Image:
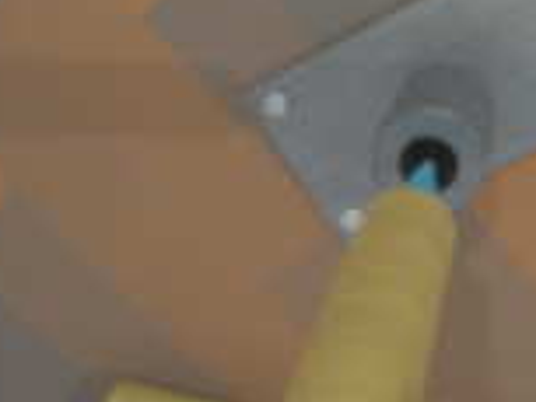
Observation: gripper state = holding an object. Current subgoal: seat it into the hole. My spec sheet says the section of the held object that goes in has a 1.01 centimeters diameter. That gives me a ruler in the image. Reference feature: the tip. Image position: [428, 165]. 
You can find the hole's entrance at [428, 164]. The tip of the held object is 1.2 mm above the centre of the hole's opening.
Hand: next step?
It's lined up and straight, so guide it straight in.

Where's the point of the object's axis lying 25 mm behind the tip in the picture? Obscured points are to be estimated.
[410, 221]

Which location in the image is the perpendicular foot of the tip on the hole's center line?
[427, 167]

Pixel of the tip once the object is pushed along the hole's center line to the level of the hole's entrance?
[428, 163]

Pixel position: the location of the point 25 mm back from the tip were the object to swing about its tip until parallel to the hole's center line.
[410, 221]
